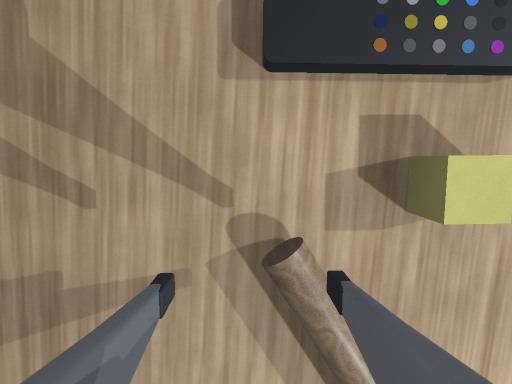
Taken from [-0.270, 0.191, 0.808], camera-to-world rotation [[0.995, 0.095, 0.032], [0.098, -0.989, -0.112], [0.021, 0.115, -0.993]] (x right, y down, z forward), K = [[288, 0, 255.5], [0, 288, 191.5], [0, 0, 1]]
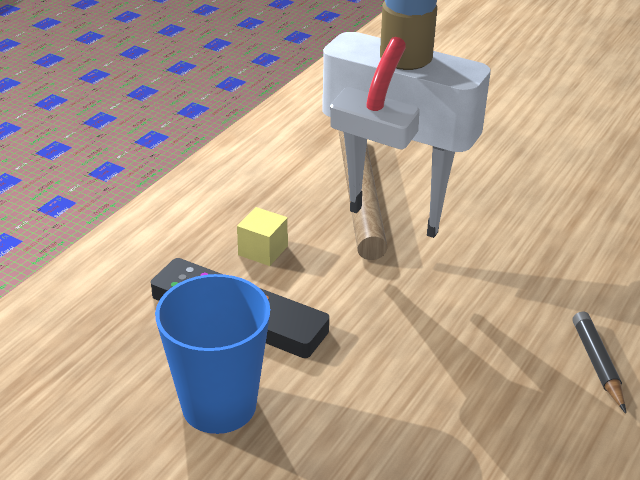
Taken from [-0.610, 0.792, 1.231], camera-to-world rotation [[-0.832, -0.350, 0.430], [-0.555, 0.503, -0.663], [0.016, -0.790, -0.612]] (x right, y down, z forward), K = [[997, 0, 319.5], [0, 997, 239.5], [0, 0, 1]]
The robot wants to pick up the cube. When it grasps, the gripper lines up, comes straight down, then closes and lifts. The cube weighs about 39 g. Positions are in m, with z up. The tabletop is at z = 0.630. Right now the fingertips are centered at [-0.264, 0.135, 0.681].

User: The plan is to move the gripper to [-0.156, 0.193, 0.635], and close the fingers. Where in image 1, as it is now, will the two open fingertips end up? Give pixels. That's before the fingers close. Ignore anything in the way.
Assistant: [379, 174] and [493, 173]

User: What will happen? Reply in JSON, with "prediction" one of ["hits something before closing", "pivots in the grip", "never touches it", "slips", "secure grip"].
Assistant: {"prediction": "secure grip"}

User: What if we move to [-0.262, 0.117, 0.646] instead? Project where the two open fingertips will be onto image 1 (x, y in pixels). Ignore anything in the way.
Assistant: [191, 287] and [310, 285]

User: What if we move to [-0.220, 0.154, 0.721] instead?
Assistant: [285, 291] and [500, 287]
